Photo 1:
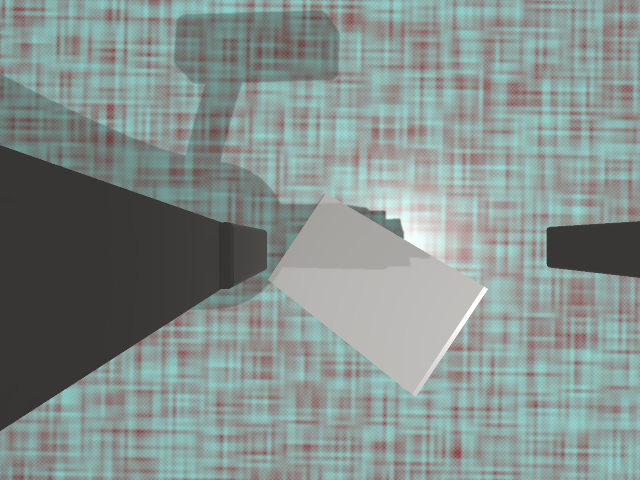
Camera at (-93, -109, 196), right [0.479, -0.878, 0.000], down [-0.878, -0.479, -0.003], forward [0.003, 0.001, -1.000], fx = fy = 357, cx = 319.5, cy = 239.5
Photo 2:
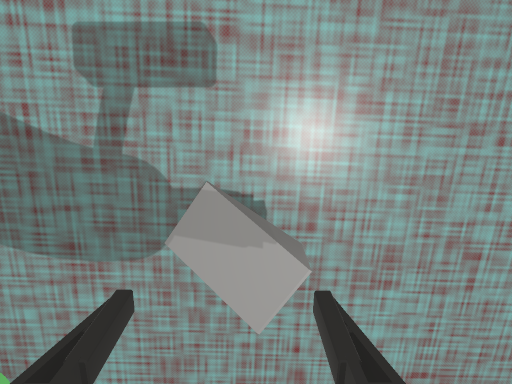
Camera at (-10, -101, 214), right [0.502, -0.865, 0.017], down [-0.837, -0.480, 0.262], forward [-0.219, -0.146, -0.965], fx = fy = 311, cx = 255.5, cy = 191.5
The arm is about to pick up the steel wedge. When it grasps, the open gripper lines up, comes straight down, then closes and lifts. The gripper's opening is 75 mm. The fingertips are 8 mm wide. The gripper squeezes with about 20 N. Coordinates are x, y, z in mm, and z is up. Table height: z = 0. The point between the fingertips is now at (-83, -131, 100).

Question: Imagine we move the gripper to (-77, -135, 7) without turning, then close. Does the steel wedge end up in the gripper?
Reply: No.

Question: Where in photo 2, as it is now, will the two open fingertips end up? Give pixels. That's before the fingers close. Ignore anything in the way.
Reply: (191, 218) and (298, 219)

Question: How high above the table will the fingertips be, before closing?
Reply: 7 mm
